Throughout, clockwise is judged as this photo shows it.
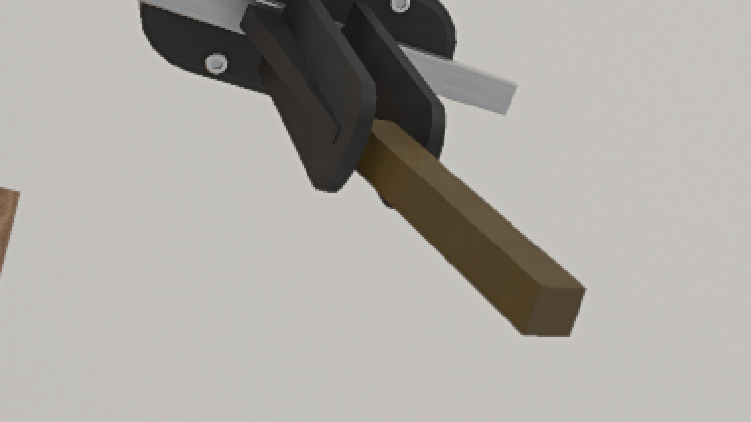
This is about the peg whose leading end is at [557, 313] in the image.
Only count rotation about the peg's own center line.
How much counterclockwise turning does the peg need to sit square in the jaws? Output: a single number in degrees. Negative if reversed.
-4
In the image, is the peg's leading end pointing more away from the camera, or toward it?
Toward
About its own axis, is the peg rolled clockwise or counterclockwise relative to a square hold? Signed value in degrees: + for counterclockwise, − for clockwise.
4
